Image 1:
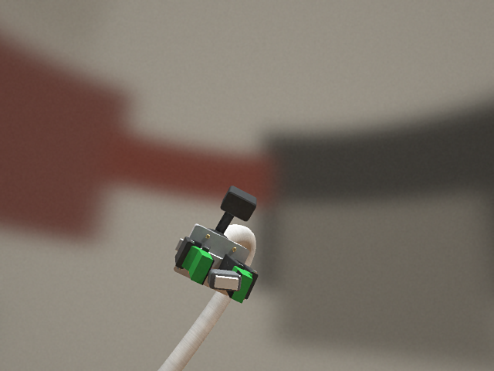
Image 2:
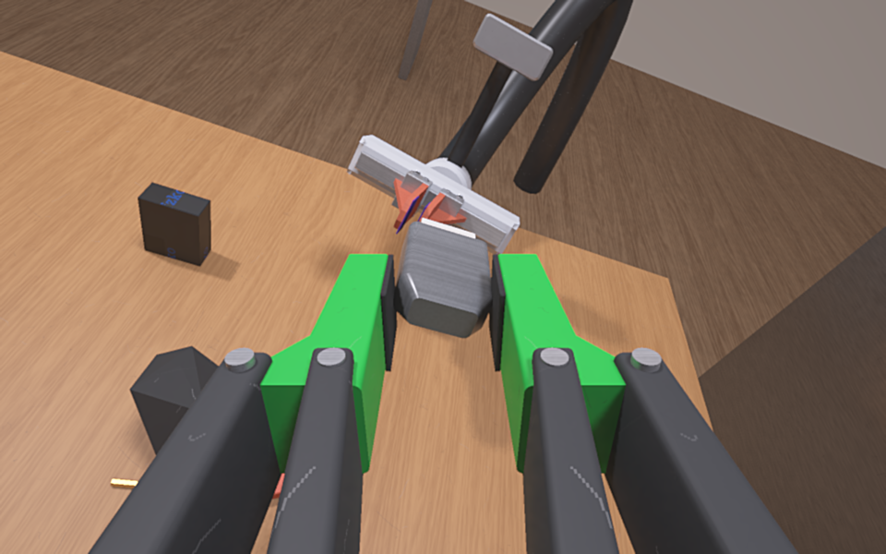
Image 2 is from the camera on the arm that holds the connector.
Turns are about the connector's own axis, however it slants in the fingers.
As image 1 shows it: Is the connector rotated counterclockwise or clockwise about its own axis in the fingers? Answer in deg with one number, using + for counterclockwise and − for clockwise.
18
